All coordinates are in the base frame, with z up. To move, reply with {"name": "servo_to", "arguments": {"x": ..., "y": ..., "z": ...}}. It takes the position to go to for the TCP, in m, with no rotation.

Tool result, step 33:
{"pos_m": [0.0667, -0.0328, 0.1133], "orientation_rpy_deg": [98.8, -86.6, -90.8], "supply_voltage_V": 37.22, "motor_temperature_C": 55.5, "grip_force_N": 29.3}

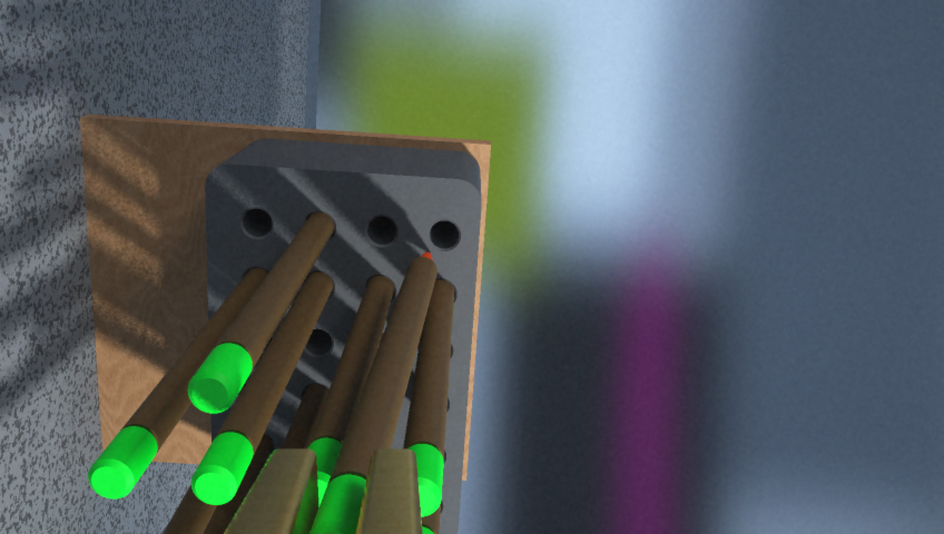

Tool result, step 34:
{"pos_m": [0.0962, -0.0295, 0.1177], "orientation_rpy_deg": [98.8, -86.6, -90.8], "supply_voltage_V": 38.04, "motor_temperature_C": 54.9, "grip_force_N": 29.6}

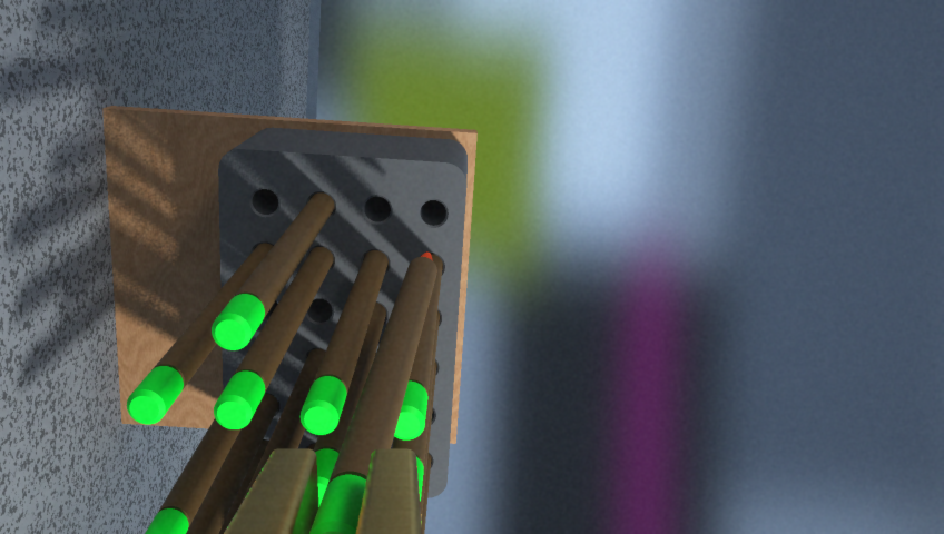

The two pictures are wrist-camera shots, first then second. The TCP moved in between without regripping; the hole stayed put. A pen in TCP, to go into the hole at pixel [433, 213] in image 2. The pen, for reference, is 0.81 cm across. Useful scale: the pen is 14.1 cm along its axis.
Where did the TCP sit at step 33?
[0.0667, -0.0328, 0.1133]

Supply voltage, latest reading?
38.04 V

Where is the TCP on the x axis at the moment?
0.0962 m

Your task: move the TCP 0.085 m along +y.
{"name": "servo_to", "arguments": {"x": 0.0962, "y": 0.0555, "z": 0.1177}}
